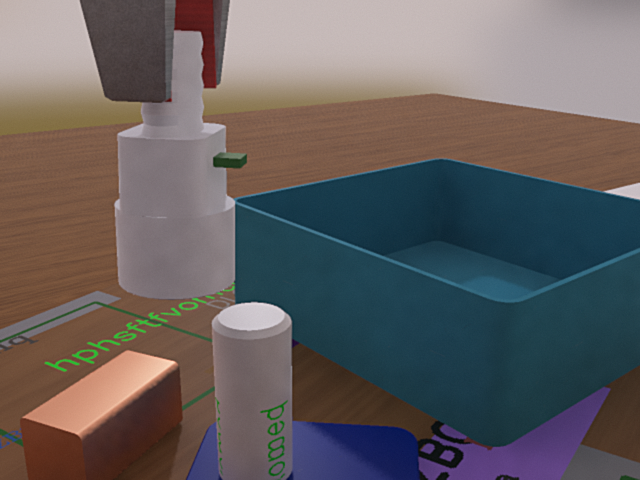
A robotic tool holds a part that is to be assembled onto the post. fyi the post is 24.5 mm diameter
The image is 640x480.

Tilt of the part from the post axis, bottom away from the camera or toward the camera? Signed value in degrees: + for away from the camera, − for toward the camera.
-1

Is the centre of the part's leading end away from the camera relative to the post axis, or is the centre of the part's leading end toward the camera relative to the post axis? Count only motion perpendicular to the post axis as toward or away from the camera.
Toward

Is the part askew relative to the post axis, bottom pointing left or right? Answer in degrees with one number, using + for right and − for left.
-2

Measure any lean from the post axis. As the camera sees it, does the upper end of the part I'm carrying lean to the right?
Yes
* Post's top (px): (251, 315)
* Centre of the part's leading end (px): (177, 278)
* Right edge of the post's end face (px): (284, 313)
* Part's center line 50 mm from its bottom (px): (173, 98)
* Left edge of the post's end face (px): (218, 317)
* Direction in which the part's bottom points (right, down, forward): [-0.03, 0.96, 0.29]
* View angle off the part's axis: 70°
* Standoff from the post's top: 18.4 mm
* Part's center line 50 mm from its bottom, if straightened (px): (166, 98)
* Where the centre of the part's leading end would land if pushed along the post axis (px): (181, 338)
